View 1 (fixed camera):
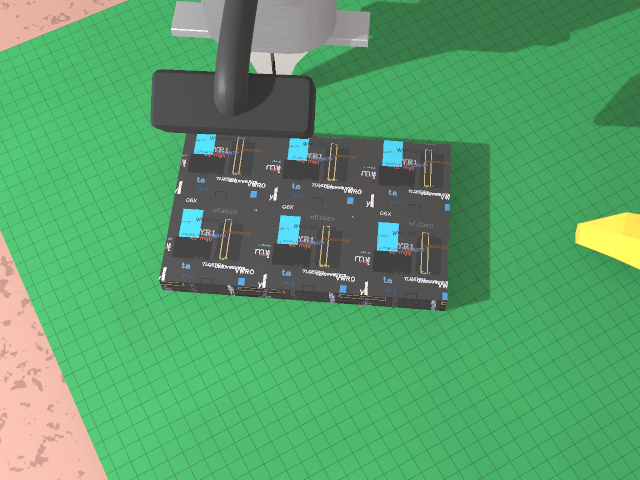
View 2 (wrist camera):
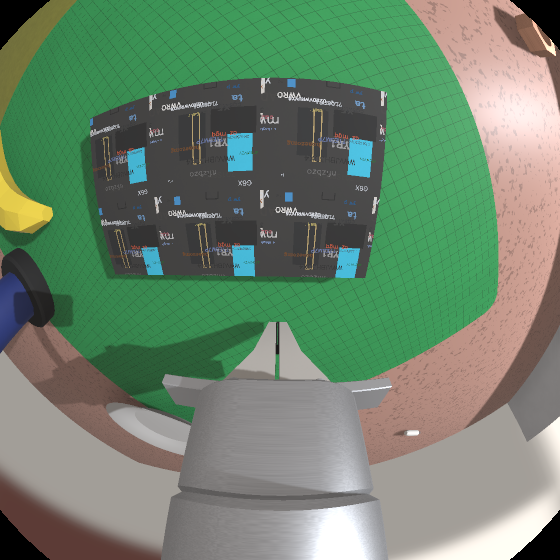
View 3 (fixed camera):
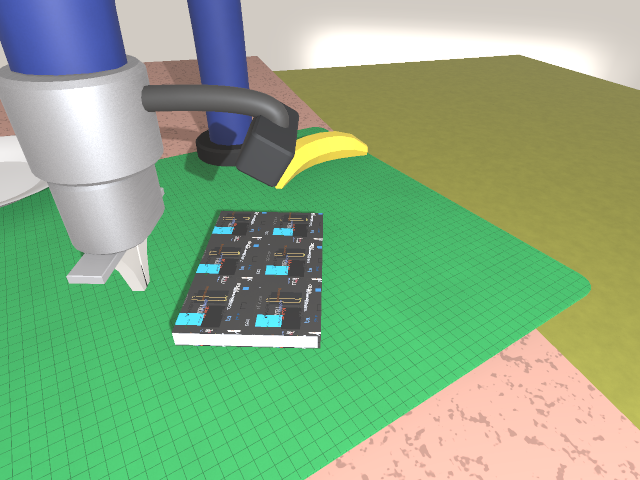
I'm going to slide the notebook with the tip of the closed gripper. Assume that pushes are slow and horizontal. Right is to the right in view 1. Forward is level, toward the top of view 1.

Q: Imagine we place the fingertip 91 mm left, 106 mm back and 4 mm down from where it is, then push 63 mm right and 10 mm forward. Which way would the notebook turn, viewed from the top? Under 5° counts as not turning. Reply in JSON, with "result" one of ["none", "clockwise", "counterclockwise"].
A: {"result": "none"}
